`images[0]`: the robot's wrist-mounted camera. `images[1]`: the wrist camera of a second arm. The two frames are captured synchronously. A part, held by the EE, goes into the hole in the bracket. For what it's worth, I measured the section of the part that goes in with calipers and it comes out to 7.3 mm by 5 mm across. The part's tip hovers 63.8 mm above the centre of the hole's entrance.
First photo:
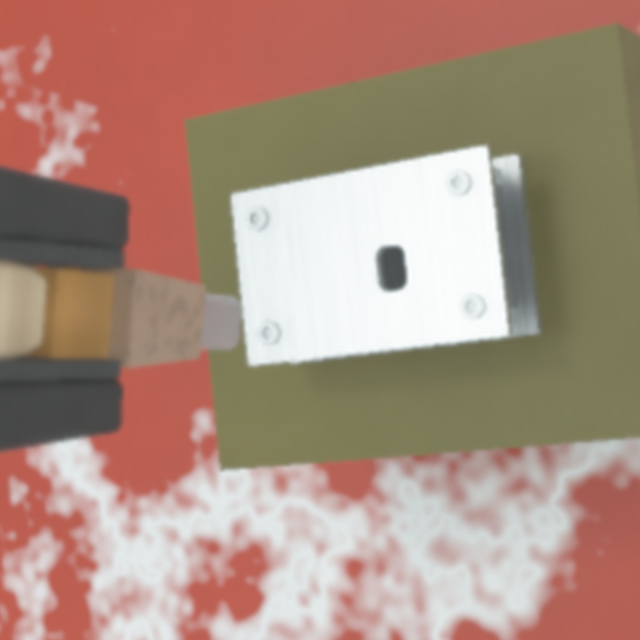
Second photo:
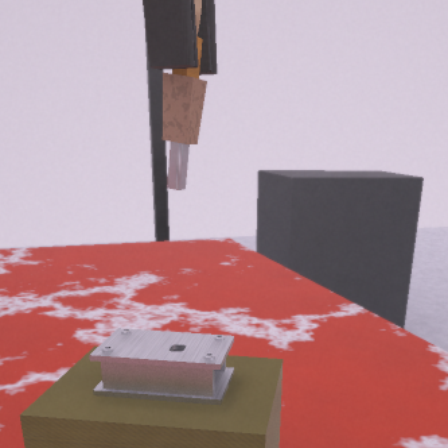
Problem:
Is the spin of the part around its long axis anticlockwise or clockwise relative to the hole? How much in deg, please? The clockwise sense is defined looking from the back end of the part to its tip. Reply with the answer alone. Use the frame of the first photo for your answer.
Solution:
Clockwise, 11°

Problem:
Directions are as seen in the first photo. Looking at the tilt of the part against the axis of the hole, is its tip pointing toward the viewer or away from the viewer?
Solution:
Away

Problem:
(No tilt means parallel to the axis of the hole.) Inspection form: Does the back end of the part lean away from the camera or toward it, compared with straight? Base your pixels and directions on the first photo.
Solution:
The back end leans 7° toward the camera.

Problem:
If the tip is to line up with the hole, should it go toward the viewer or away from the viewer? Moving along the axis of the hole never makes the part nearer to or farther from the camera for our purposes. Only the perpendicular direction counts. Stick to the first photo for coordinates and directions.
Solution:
Away

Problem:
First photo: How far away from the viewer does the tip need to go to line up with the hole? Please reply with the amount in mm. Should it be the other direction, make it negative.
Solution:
5.6
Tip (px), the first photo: x=224, y=322
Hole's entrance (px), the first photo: x=391, y=268
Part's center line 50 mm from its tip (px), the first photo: x=20, y=311
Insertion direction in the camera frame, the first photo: [0.49, 0.00, 0.87]
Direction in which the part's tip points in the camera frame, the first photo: [0.39, 0.03, 0.92]
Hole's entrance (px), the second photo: x=177, y=347
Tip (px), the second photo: x=176, y=188
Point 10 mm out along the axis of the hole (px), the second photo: x=176, y=324
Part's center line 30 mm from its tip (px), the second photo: x=184, y=94
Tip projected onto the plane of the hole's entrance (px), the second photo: x=181, y=357
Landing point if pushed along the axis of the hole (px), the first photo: x=418, y=319
